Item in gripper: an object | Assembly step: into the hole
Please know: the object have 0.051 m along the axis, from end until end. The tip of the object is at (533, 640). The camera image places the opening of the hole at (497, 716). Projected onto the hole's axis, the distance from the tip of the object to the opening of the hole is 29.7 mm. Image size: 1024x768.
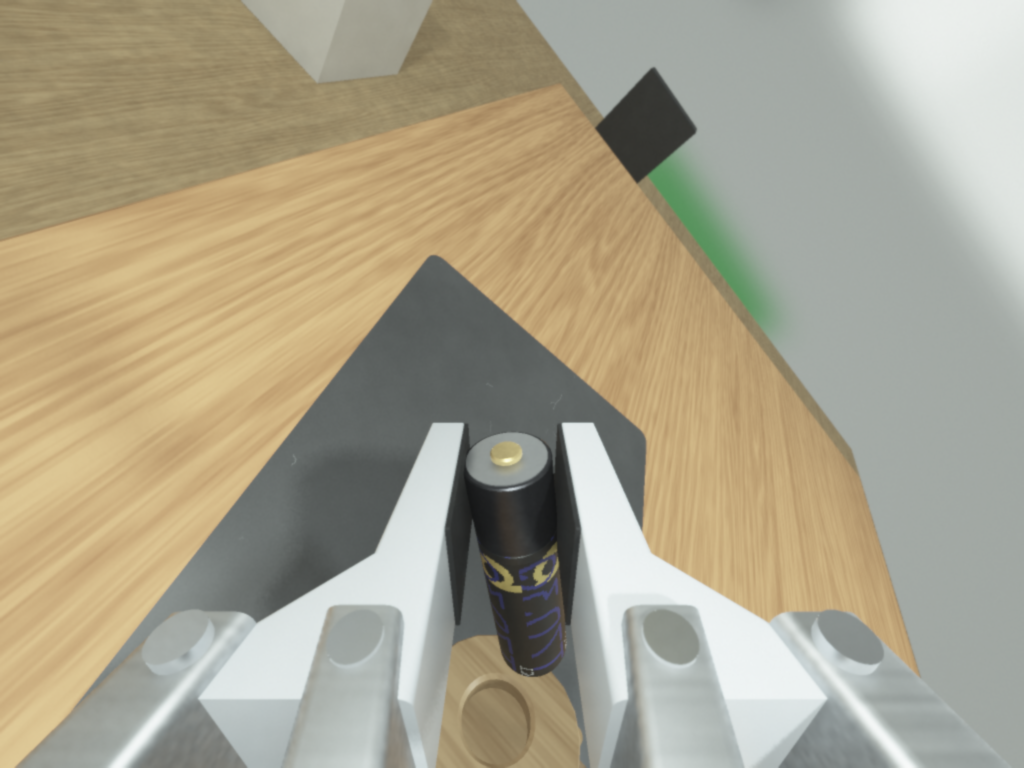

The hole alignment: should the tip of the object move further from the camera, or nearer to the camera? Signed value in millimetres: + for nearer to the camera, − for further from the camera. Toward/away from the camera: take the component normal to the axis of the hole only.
2.5

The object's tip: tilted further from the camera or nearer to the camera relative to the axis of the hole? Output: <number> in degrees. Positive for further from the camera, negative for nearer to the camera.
6

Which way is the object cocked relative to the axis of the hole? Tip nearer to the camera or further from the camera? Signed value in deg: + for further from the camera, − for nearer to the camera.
6

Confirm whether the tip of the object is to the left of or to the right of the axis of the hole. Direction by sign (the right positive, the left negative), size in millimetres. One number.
2.5

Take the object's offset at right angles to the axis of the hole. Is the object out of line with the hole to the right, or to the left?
right

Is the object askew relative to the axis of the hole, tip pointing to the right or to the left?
right
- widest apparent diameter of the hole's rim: 85 px
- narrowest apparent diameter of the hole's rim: 69 px
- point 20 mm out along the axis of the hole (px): (510, 671)
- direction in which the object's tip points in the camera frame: [0.11, 0.88, 0.46]
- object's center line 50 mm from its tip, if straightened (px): (593, 457)
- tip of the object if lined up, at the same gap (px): (518, 646)
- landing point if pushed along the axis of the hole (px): (509, 710)
